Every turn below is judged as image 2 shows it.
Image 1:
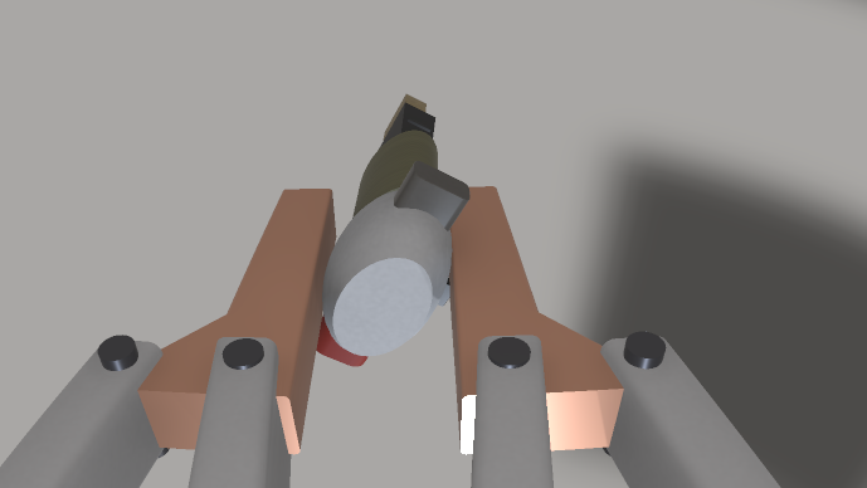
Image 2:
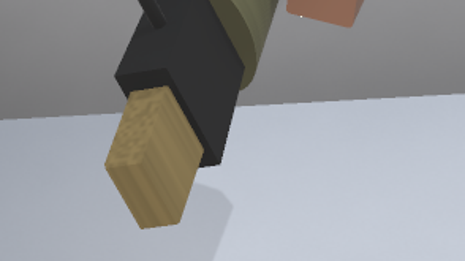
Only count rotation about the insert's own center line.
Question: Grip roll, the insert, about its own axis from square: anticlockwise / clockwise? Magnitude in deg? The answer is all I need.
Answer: anticlockwise, 28 degrees
